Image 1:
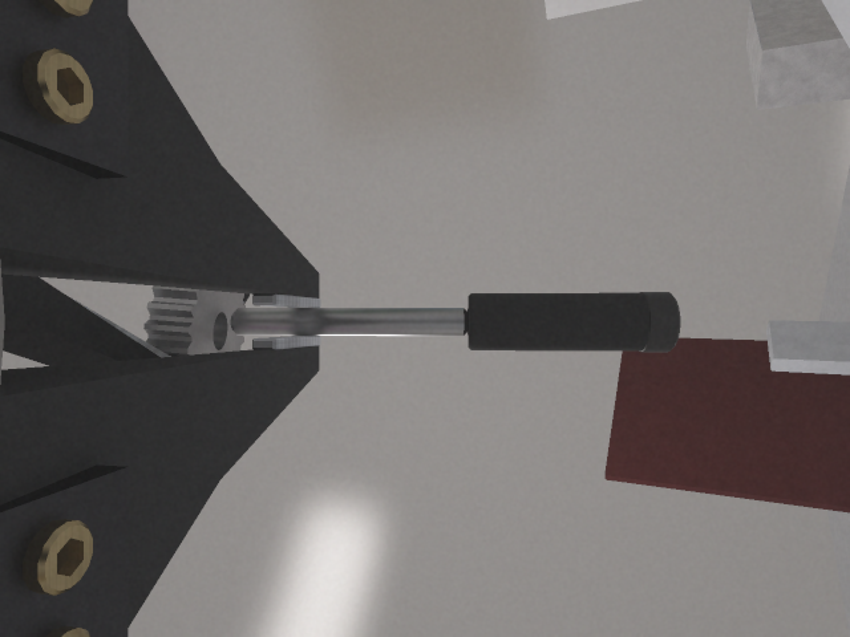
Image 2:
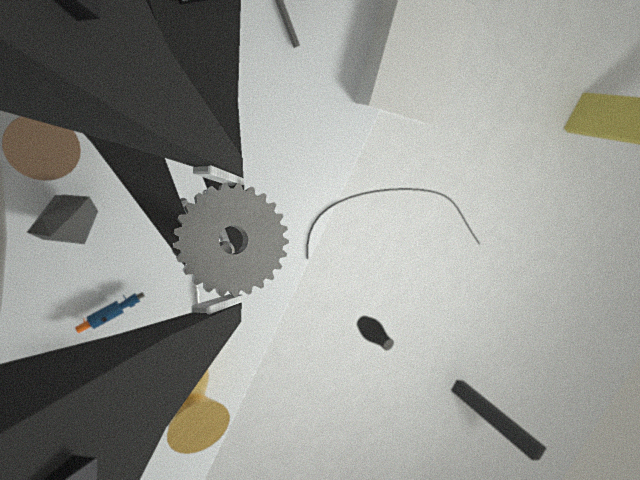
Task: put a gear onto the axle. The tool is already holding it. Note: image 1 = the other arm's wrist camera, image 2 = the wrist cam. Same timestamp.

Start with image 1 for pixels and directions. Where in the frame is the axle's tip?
[234, 321]
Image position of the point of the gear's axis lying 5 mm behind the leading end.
[197, 329]
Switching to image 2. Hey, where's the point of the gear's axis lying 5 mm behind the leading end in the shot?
[232, 240]
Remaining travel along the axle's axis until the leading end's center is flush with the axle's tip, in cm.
0.18 cm
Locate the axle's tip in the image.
[225, 250]
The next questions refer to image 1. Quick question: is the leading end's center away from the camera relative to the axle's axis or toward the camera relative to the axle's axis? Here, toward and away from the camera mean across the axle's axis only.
toward
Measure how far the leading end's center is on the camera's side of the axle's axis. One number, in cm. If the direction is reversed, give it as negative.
0.27
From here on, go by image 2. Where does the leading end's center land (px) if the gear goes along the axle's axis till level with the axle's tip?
[228, 239]
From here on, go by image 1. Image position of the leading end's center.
[220, 331]
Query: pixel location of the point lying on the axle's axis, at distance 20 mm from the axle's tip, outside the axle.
[143, 321]
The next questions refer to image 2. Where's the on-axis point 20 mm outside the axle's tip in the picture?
[242, 252]
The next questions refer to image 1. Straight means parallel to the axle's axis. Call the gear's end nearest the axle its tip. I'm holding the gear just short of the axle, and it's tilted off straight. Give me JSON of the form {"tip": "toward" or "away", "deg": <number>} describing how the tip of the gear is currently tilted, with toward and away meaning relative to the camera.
{"tip": "away", "deg": 1.9}
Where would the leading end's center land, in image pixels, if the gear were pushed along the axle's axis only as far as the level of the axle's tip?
[229, 331]
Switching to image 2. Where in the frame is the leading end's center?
[229, 240]
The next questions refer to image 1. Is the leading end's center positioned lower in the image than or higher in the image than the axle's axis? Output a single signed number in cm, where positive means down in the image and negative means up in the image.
0.20
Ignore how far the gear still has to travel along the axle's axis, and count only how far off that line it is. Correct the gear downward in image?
No
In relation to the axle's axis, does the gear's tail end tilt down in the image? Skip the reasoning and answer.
no
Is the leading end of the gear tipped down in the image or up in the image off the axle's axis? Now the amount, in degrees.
down, 4.5°
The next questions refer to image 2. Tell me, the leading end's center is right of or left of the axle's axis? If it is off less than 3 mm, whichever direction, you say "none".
none
